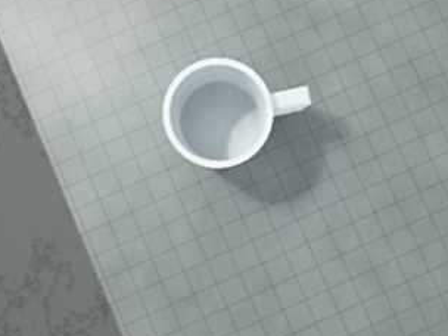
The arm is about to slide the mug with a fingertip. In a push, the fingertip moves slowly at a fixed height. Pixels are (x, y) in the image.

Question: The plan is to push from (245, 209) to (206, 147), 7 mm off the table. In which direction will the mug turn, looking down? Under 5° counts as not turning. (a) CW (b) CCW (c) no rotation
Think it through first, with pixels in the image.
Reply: In the image, it goes mostly up.
The center of mass is at (227, 116).
The push's line passes left of the center of mass.
Pushing up, left of the center of mass, turns it clockwise.
Answer: a
